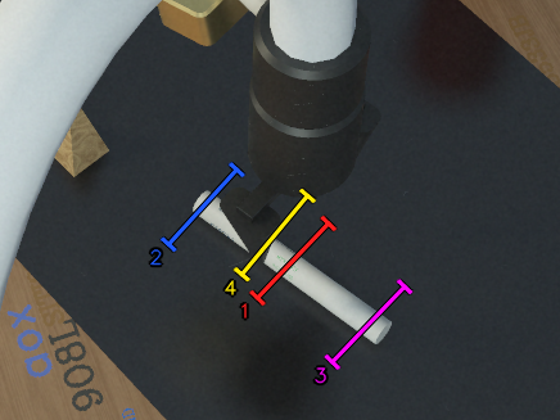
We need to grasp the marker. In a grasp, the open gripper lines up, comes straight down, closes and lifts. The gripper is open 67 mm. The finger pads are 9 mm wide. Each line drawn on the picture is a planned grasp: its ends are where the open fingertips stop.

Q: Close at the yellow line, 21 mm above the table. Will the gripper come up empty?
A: Yes
